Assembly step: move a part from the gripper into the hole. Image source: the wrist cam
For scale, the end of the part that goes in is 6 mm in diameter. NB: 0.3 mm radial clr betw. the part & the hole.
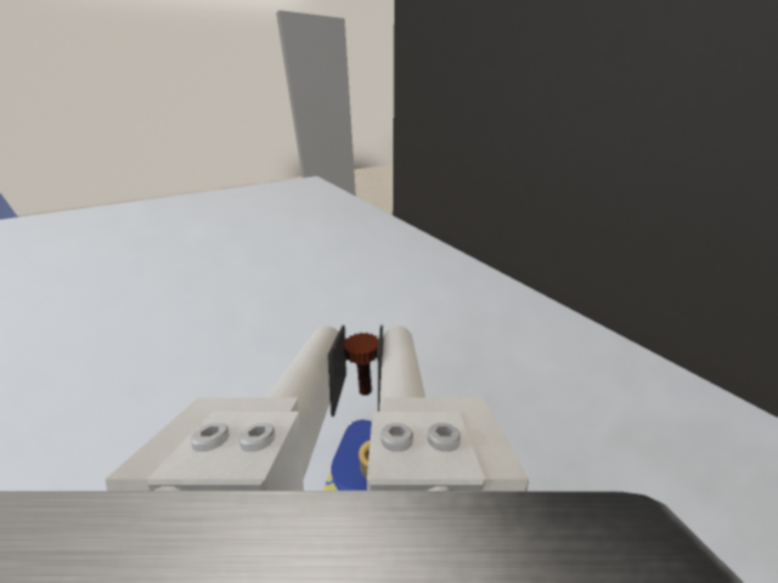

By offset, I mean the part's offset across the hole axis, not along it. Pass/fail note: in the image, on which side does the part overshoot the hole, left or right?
Left
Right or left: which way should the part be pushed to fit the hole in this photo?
It should be pushed to the right.
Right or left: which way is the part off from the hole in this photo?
It's off to the left.
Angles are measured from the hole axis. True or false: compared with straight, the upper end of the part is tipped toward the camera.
False
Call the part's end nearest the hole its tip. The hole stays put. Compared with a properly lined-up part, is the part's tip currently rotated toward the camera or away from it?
The tip is rotated 8.3° toward the camera.
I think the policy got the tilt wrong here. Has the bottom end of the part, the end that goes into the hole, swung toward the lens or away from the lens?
toward
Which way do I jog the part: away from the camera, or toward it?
away
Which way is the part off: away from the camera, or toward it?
toward
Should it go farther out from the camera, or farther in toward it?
Farther out from the camera, 2.3 mm.
